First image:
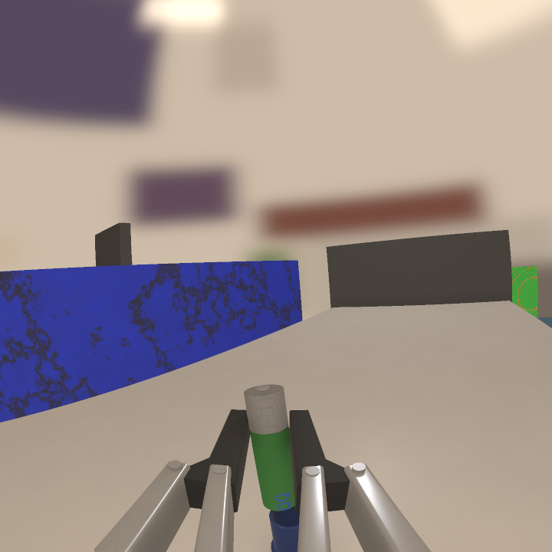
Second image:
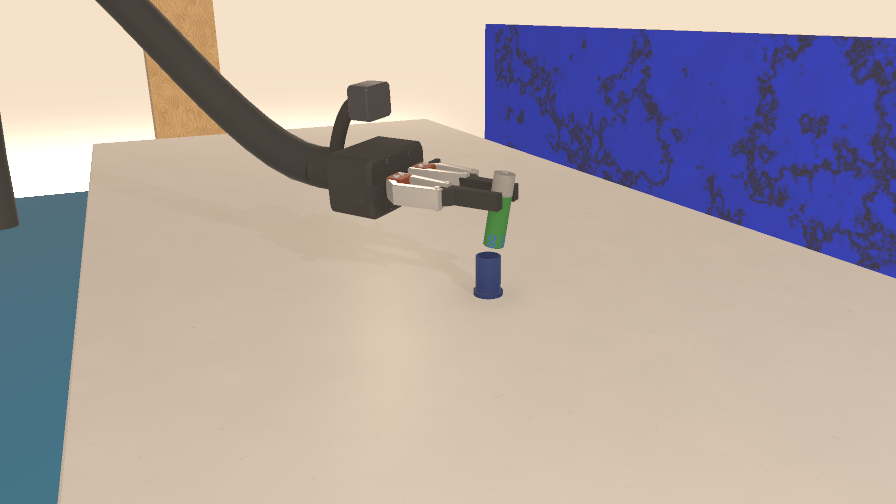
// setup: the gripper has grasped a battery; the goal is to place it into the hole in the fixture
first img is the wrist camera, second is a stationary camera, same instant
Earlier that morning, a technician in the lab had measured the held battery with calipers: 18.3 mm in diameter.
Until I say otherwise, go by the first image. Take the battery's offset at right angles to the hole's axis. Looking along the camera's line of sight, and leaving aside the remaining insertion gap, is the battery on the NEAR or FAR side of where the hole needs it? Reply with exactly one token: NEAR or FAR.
FAR

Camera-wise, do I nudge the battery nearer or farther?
nearer

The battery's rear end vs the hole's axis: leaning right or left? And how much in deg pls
left, 2.1°

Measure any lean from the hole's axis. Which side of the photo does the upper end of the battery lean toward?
The left.

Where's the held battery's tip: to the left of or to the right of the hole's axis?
left

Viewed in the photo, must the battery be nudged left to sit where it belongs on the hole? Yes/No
No

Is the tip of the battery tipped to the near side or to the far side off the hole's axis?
near side

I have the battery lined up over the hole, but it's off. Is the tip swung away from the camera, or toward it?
Toward the camera.

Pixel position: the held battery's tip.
(280, 500)

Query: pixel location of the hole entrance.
(290, 513)

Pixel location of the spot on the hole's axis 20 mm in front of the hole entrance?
(288, 489)

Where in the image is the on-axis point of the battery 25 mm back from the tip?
(274, 463)

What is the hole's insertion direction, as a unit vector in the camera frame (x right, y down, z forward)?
[0.08, 1.00, 0.02]

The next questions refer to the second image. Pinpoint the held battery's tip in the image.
(493, 245)

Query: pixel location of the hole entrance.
(488, 255)

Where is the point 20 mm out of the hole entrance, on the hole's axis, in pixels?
(488, 233)

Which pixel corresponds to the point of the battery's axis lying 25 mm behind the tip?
(497, 218)

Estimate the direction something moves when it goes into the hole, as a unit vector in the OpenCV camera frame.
[0.01, 0.95, 0.32]

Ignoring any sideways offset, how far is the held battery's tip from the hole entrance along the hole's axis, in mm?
8.6 mm

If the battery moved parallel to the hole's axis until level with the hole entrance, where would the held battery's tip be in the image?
(493, 254)

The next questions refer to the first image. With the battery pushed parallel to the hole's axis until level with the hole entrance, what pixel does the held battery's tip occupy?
(281, 510)

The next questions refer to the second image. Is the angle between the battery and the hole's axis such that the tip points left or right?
left

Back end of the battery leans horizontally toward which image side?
Right
